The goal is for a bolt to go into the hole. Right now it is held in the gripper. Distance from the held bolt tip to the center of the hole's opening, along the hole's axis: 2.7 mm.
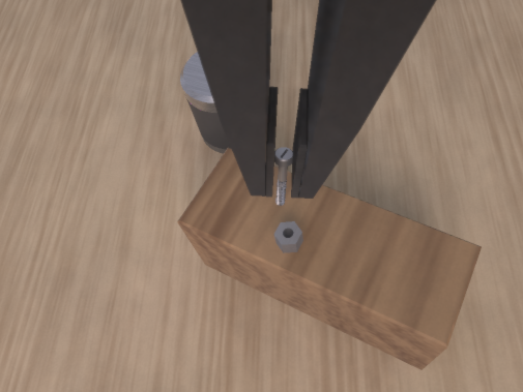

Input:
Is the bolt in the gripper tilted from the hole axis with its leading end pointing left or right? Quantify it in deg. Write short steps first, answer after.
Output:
Leading end at [280, 202]
20 mm back along its center line: [283, 162]
If it were straight, that would be at [274, 169]
The difference has a component of 10.5 px right
At about 3.37 px/mm, that's 10.5 / 3.37 = 3.1 mm
Its upper end leans asin(3.1 / 20) = 9° that way, so its leading end points left
Answer: Left, 9 degrees
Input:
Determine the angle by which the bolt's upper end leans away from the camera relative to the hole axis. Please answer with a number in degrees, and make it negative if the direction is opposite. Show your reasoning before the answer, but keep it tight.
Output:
Leading end at [280, 202]
20 mm back along its center line: [283, 162]
If it were straight, that would be at [274, 169]
The difference has a component of 6.5 px away from the camera
At about 2.8 px/mm, that's 6.5 / 2.8 = 2.3 mm
Its upper end leans asin(2.3 / 20) = 7° that way, so its leading end points toward the camera
Answer: 7
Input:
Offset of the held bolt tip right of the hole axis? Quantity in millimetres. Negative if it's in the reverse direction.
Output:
-0.6
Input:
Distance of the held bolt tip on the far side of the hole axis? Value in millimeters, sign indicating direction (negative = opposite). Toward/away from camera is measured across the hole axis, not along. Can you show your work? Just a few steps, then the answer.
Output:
Leading end at [280, 202], hole at [288, 232]
Gap along the axis ≈ 2.7 mm
Pushed straight in, it lands at [281, 206]
Its miss has a component of 27.7 px away from the camera
Scale that way ≈ 2.67 px/mm
Offset = 27.7 / 2.67 = 10.4 mm
Answer: 10.4
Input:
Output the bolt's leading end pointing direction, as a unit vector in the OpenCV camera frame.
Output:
[-0.05, 0.61, 0.79]
